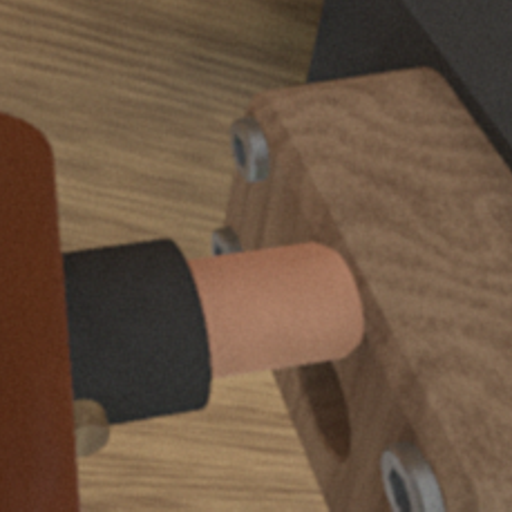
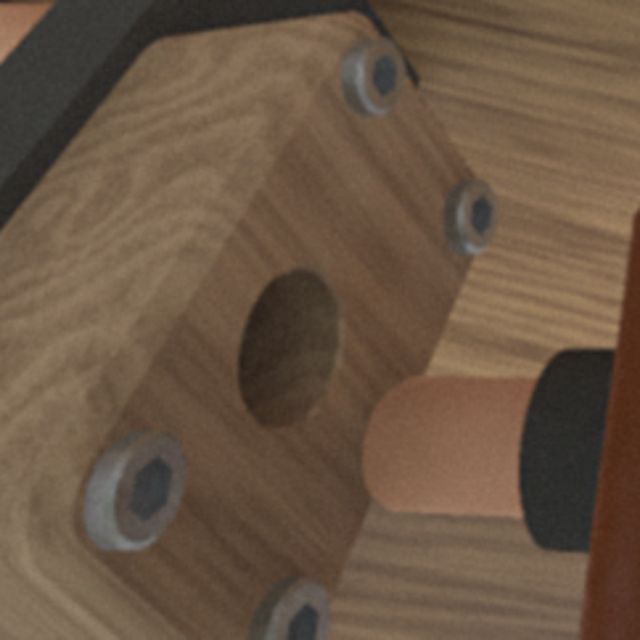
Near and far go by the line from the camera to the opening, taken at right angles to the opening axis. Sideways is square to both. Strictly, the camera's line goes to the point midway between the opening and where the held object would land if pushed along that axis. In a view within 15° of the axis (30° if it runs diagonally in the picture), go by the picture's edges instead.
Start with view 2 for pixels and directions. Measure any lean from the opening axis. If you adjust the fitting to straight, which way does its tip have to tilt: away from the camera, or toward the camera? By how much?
Away from the camera, 2 degrees
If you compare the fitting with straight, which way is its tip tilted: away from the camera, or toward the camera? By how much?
Toward the camera, 2 degrees
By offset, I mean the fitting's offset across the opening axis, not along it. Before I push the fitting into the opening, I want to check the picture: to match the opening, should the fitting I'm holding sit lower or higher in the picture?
higher
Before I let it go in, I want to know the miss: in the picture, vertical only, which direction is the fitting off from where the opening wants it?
Down
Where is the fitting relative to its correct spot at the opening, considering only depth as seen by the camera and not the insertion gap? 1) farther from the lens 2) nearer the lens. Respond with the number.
1
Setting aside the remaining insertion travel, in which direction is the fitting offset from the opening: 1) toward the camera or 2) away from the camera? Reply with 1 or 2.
2
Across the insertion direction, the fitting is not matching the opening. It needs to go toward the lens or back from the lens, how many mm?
Toward the lens, 13.3 mm.
